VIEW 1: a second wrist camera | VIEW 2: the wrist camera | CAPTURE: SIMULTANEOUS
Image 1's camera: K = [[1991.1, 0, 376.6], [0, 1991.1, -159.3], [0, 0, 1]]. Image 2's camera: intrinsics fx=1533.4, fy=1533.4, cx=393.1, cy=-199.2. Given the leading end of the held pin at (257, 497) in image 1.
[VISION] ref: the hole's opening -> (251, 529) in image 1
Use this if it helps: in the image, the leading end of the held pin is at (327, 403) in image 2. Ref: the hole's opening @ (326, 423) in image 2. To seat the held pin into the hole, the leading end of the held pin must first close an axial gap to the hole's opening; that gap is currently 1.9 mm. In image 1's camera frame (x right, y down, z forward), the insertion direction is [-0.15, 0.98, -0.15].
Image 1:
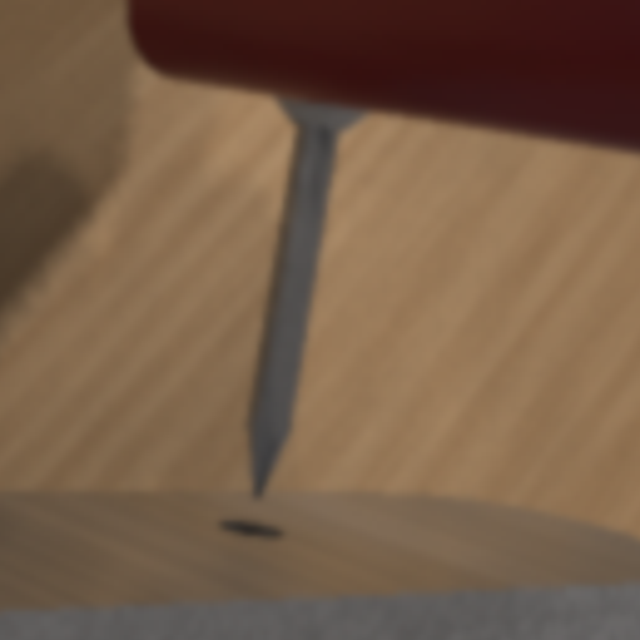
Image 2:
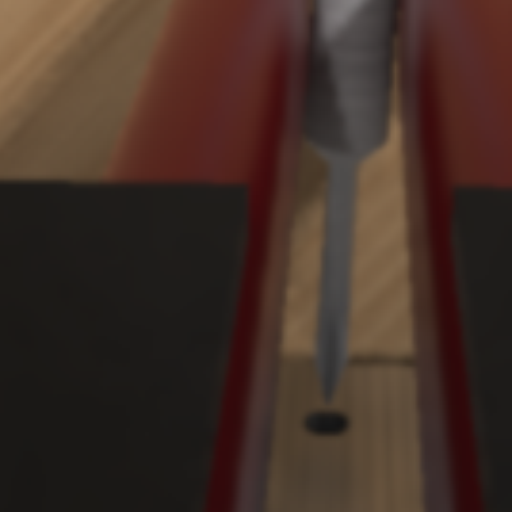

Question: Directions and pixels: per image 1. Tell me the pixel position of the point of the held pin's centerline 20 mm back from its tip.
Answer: (310, 176)
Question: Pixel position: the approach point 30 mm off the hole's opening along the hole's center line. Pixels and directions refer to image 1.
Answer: (327, 50)
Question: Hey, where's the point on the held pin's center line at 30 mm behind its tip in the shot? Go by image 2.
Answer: (349, 82)
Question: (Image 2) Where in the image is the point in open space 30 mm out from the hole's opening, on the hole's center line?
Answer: (339, 105)
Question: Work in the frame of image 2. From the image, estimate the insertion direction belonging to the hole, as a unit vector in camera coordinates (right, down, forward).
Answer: [-0.05, 0.99, 0.17]
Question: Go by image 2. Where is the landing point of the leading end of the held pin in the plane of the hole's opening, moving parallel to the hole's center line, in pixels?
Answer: (326, 422)
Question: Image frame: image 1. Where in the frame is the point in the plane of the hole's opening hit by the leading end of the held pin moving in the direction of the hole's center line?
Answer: (252, 529)
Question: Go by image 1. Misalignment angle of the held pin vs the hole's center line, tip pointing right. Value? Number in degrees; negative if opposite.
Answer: 0
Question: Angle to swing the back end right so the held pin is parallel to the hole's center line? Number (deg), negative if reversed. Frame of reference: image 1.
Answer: 0
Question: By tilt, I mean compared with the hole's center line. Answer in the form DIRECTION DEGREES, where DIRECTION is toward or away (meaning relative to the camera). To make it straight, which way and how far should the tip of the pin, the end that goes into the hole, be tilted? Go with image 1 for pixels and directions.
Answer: away 2
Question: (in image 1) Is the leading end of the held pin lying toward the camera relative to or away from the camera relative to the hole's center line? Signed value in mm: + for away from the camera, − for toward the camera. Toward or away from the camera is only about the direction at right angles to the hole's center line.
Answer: 0.0
